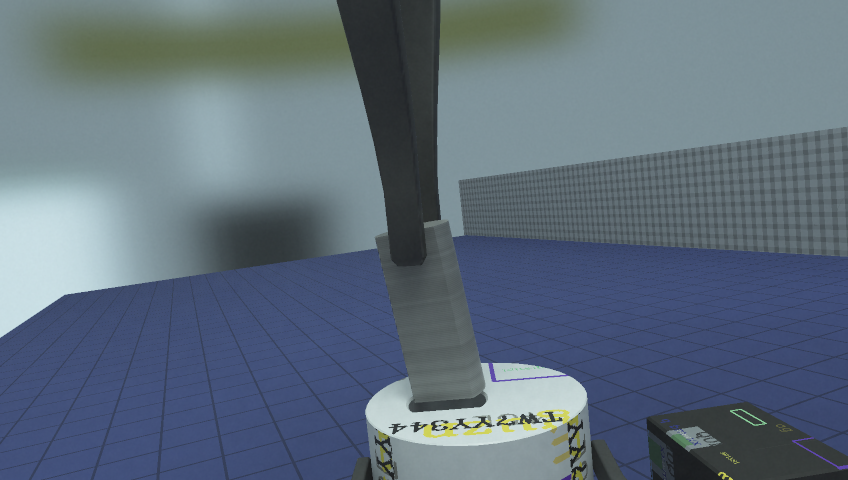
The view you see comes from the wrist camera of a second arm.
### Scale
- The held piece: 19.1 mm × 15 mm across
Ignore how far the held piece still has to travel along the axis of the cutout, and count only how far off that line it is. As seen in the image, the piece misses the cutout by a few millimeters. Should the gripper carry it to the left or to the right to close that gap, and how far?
To the left, 1 mm
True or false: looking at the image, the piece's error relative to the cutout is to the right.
True
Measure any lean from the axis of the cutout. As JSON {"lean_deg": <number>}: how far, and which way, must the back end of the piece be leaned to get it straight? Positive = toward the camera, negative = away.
{"lean_deg": -2}
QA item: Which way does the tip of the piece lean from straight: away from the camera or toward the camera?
The tip leans 2° away from the camera.
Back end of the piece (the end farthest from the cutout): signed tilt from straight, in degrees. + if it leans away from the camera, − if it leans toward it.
-2°
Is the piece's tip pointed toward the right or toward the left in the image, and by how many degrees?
Toward the right, 7°
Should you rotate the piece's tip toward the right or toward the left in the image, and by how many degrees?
Toward the left, 7°
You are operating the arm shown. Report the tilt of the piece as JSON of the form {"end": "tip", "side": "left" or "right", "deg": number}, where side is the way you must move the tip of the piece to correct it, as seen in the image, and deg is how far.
{"end": "tip", "side": "left", "deg": 7}
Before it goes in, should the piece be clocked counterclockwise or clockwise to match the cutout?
counterclockwise
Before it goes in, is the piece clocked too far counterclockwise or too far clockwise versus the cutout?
clockwise
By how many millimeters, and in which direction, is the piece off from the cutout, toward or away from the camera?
3 mm away from the camera
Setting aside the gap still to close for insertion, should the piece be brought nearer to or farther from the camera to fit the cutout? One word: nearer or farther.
nearer
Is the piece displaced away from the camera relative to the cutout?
Yes
